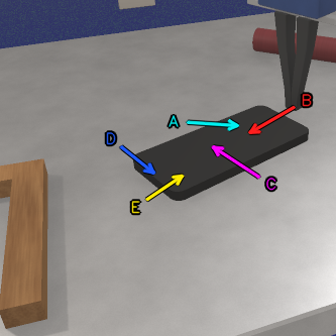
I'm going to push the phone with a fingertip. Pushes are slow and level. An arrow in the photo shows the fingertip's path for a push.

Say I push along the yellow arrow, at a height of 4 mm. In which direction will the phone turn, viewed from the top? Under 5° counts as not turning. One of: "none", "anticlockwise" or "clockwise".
none
